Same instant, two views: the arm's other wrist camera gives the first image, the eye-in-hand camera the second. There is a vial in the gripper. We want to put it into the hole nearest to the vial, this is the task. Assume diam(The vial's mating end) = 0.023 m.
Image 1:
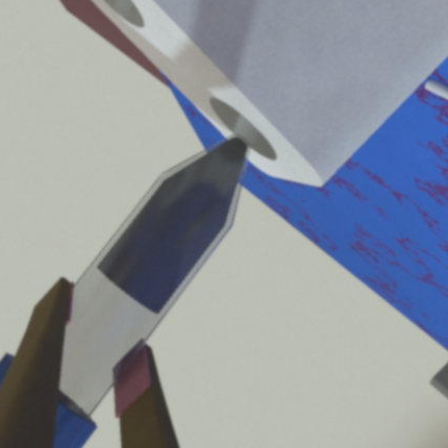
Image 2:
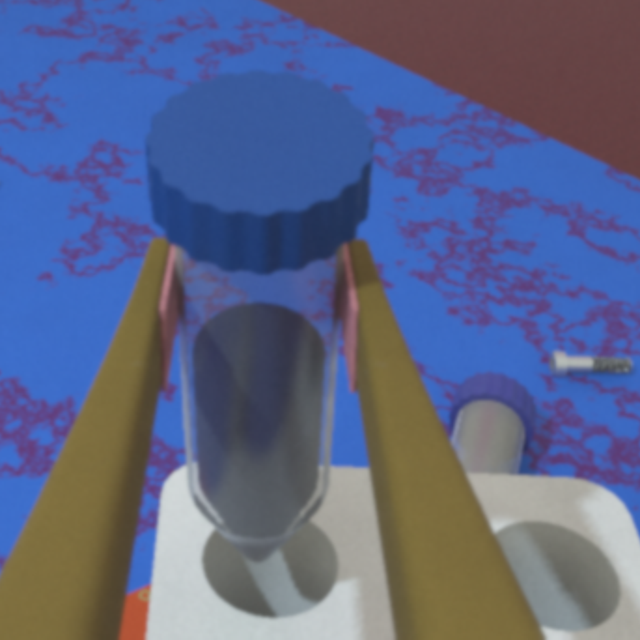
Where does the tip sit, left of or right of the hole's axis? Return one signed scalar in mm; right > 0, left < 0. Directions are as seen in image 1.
2.0
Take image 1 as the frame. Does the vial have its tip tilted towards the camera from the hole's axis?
No
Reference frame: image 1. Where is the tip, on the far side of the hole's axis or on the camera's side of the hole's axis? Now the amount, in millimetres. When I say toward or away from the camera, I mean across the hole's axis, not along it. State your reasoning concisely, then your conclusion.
Image 1: tip at (241, 140), hole at (242, 129)
Image 2: tip at (257, 546), hole at (270, 560)
Let g be the gap along the axis, d the offset away from image 1's camera, and s the offset to the right in image 1
s ≈ 2.0 mm
In image 1 it looks 2.3 mm out along the axis: 0.98 g + 0.21 d = 2.3
In image 2 it looks 1.9 mm out along the axis: 0.68 g + 0.69 d - 0.24 s = 1.9
Solving: g = 2.0 mm, d = 1.4 mm
So: Far side, 1.4 mm
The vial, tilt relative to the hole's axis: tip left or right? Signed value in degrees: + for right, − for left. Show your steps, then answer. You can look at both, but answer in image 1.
Tip at (241, 140)
50 mm back along its center line: (127, 290)
If it were straight, that would be at (111, 276)
The difference has a component of 20.0 px right
At about 3.86 px/mm, that's 20.0 / 3.86 = 5.2 mm
Its rear end leans asin(5.2 / 50) = 6° that way, so its tip points left
So: -6
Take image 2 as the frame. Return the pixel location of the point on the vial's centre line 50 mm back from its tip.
(258, 352)
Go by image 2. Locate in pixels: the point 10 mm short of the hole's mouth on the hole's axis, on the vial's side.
(274, 516)
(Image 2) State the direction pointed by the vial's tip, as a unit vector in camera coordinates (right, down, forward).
[0.00, 0.81, 0.59]
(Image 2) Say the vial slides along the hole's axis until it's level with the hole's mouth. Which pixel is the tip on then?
(257, 555)
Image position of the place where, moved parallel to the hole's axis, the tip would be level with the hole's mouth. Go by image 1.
(247, 135)
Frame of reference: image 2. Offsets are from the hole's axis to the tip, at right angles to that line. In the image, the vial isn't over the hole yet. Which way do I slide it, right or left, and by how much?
Right, 2.3 mm
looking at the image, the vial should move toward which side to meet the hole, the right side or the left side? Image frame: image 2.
the right side
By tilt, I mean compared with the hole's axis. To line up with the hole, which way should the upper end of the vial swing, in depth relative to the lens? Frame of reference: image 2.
Away from the lens
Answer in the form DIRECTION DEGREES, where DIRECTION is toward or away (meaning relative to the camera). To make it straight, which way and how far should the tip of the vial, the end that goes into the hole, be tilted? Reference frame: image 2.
toward 12
